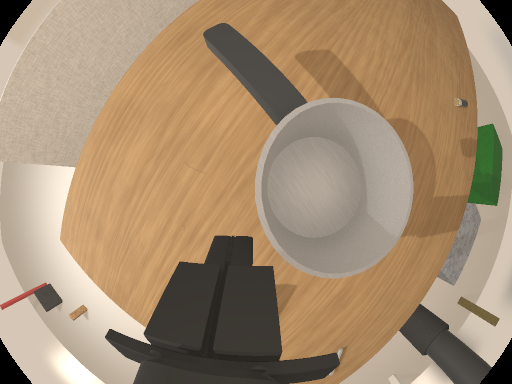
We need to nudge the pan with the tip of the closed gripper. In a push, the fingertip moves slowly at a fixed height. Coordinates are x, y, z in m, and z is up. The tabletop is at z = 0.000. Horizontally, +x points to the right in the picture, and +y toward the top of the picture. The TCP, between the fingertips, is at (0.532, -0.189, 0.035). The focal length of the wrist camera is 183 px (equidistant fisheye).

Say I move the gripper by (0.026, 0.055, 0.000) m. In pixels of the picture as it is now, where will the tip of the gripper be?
(270, 172)

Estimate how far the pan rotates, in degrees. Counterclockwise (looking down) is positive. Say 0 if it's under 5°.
-23
